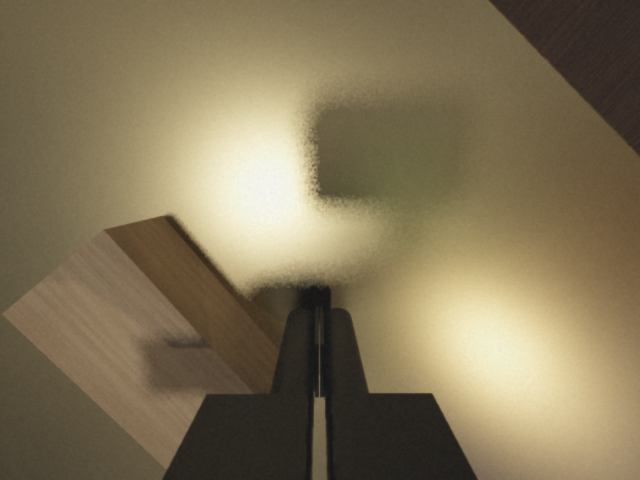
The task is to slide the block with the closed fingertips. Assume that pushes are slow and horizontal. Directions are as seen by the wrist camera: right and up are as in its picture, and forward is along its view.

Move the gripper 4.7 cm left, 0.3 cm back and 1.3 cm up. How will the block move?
It slides, and turns counterclockwise by about 20° (seen from above).
